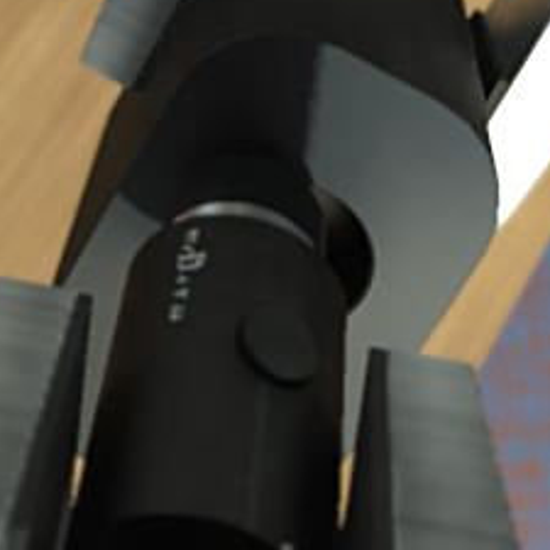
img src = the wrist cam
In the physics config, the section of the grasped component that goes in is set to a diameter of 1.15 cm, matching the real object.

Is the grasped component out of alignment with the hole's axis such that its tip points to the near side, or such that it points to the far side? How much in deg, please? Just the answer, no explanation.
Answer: 8° to the near side
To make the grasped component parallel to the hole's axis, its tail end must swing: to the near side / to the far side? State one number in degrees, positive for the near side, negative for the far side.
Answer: 8
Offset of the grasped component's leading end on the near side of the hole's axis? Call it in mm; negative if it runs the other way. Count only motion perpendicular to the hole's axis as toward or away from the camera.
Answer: 3.4
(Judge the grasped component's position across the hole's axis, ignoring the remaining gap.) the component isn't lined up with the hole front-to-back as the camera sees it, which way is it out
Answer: forward, toward the camera
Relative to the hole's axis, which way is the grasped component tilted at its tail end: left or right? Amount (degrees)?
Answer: 1° left
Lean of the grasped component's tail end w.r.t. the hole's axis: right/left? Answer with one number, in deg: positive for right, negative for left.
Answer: -1
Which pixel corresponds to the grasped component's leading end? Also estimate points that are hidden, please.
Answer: (246, 216)
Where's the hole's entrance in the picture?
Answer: (289, 257)
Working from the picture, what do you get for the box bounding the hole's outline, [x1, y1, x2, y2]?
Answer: [209, 184, 370, 328]
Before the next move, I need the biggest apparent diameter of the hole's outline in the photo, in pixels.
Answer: 163
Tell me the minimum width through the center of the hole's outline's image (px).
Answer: 141
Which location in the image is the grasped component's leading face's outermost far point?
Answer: (241, 276)
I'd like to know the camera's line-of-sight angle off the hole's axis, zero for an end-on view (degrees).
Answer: 36
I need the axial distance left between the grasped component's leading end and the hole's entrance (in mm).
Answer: 0.9
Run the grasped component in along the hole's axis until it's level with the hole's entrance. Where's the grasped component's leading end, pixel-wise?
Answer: (246, 209)
